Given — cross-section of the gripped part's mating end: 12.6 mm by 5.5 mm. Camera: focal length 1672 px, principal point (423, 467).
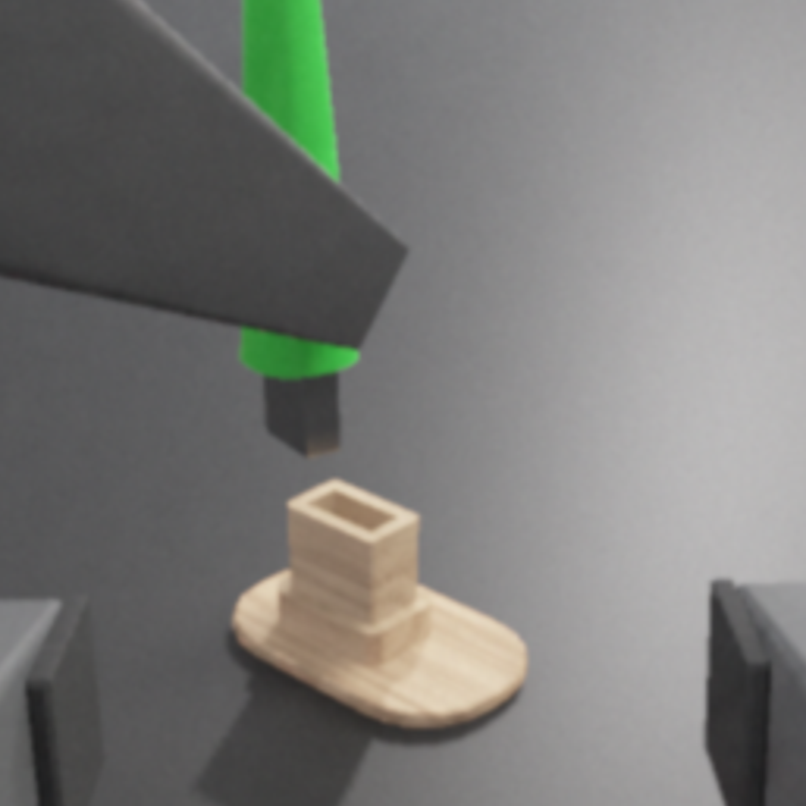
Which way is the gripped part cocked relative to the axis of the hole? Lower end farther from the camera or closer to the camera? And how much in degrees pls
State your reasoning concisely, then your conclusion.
Lower end at (303, 441)
50 mm back along its center line: (285, 97)
If it were straight, that would be at (293, 102)
The difference has a component of 5.0 px farther from the camera
At about 1.9 px/mm, that's 5.0 / 1.9 = 2.6 mm
Its tail end leans asin(2.6 / 50) = 3° that way, so its lower end points closer to the camera
Answer: 3° closer
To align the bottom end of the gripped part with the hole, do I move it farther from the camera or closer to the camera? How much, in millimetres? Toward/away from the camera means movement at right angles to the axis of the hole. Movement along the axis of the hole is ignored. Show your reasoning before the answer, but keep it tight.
Lower end at (303, 441), hole at (352, 510)
Gap along the axis ≈ 9.9 mm
Pushed straight in, it lands at (304, 501)
Its miss has a component of 10.3 px farther from the camera
Scale that way ≈ 3.17 px/mm
Offset = 10.3 / 3.17 = 3.2 mm
Answer: 3.2 mm closer
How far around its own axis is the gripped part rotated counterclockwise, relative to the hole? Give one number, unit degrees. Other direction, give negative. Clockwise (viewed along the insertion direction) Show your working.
Across its lower end, its midline runs from (287, 445) to (318, 437)
Matched to the hole, that would run from (290, 446) to (315, 435)
So it's rolled about 16° clockwise
Answer: -16
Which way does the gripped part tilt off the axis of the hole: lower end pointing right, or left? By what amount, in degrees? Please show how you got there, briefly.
Lower end at (303, 441)
50 mm back along its center line: (285, 97)
If it were straight, that would be at (293, 102)
The difference has a component of 8.0 px left
At about 7.52 px/mm, that's 8.0 / 7.52 = 1.1 mm
Its tail end leans asin(1.1 / 50) = 1° that way, so its lower end points right
Answer: 1° right
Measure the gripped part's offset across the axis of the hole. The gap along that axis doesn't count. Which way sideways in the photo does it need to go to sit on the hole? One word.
right
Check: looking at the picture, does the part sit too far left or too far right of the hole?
Too far left
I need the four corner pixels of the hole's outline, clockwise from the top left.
(305, 503), (334, 489), (400, 517), (370, 532)
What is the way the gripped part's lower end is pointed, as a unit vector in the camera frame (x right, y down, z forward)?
[0.02, 0.91, 0.40]
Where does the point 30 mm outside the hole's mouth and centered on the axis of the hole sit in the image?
(349, 320)
